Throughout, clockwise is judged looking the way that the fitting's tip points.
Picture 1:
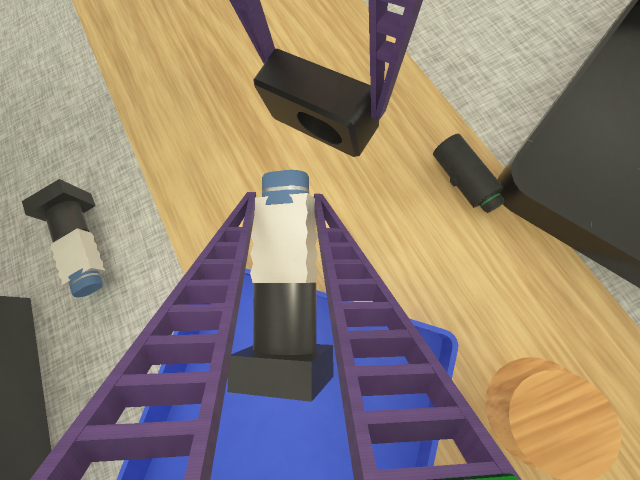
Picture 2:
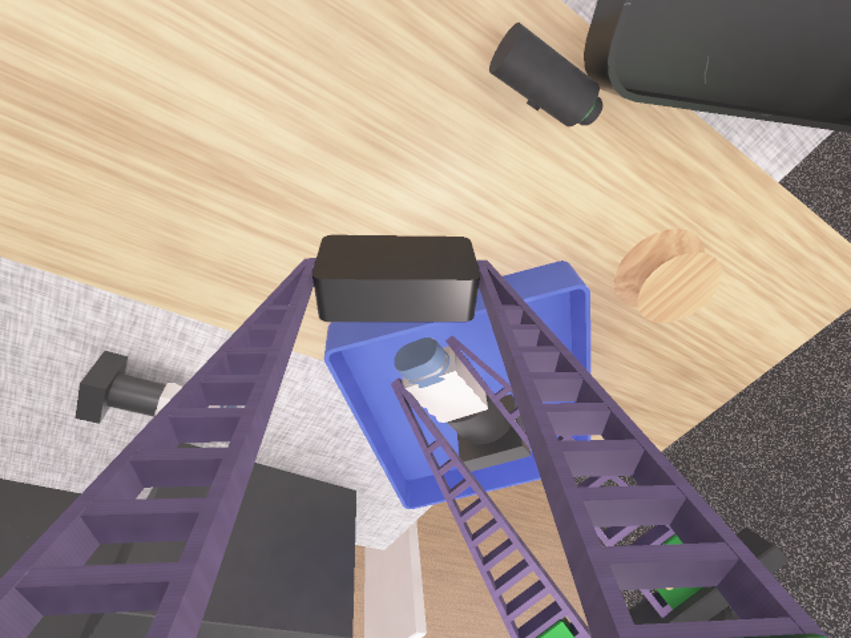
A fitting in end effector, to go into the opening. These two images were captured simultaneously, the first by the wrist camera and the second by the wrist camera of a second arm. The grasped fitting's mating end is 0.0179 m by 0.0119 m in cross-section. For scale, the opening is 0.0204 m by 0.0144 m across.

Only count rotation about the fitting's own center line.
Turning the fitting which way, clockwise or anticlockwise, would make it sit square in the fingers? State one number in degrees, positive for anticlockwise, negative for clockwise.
-23.5
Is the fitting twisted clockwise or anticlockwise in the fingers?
anticlockwise
